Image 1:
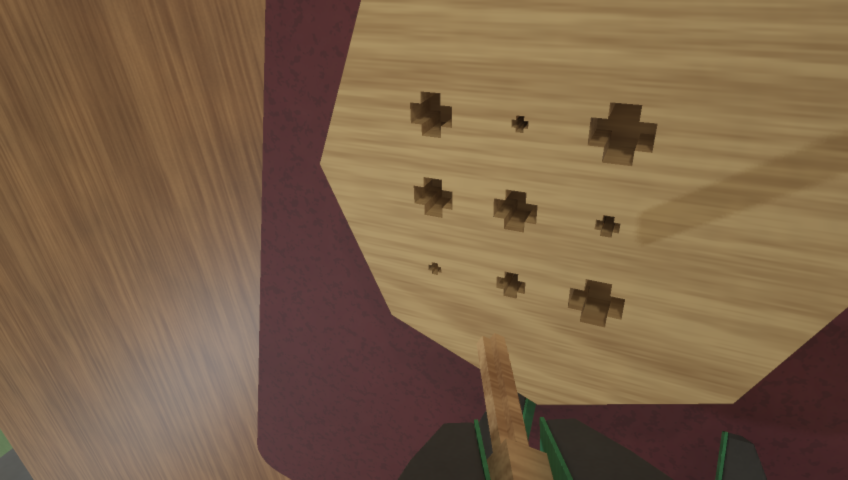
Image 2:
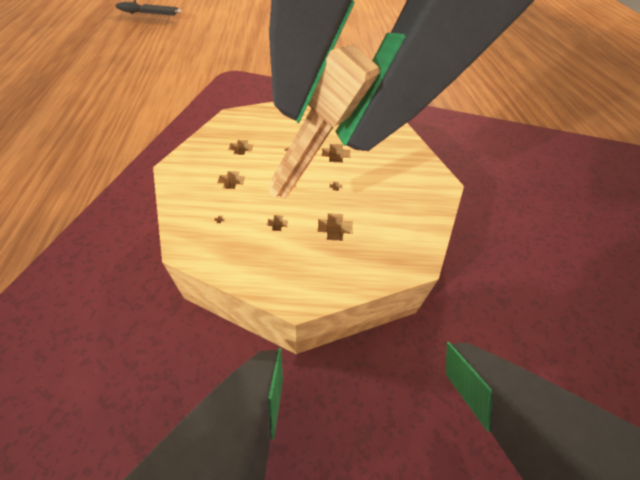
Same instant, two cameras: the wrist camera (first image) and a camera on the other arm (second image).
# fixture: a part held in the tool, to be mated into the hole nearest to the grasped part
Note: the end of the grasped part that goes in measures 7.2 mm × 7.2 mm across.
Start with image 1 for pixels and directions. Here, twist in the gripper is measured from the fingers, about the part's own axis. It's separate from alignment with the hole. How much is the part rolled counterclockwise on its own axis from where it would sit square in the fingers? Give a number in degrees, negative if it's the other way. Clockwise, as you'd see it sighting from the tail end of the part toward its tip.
-30

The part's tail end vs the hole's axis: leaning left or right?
right

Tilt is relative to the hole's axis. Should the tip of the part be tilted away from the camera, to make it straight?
No

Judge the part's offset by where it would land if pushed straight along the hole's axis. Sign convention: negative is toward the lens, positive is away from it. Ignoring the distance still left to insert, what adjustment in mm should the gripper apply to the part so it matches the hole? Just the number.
-3.0

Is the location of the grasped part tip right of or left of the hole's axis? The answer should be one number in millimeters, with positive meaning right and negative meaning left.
+2.9

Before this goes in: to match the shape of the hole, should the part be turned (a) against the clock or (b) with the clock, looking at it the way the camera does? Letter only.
a

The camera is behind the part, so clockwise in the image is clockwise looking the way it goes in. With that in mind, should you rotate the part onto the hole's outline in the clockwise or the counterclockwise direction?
Rotate it in the counterclockwise direction.
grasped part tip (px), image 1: [491, 344]
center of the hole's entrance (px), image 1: [510, 285]
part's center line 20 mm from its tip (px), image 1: [503, 406]
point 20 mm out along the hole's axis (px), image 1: [487, 327]
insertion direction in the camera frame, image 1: [0.41, -0.46, 0.78]
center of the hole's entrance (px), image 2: [277, 222]
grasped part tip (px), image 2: [277, 190]
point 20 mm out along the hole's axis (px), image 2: [274, 185]
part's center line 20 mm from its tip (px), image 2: [304, 147]
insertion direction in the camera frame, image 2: [-0.04, 0.61, 0.80]
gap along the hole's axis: 21.5 mm
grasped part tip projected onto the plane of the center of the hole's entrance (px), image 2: [280, 230]
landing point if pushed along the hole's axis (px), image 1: [516, 297]
